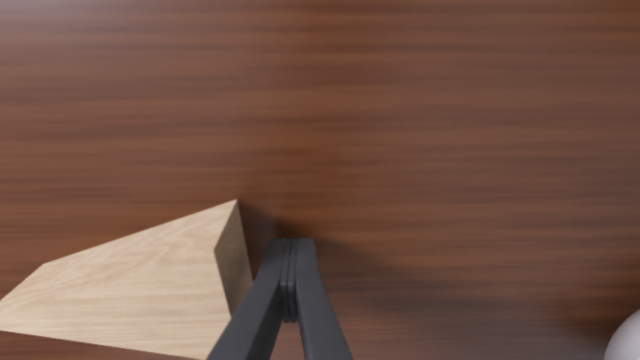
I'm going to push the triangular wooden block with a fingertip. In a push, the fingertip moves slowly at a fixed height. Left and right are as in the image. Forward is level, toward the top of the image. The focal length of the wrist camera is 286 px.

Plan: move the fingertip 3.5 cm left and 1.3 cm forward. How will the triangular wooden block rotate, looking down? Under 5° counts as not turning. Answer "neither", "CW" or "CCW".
CCW

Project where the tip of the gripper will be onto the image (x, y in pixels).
(208, 234)

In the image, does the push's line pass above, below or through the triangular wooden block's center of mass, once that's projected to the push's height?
Above it
